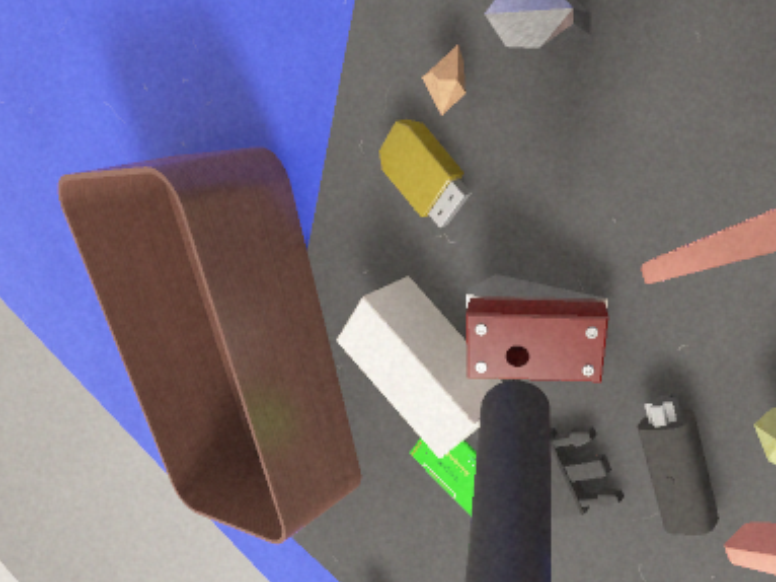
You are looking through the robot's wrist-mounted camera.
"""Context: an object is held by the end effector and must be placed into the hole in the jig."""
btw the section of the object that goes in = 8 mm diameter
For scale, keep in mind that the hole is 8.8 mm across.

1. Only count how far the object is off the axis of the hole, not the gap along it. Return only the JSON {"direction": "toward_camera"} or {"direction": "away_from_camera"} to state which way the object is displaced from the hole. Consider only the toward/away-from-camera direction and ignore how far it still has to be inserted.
{"direction": "toward_camera"}
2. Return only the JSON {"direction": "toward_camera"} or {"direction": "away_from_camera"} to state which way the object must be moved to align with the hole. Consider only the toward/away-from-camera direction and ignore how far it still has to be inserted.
{"direction": "away_from_camera"}
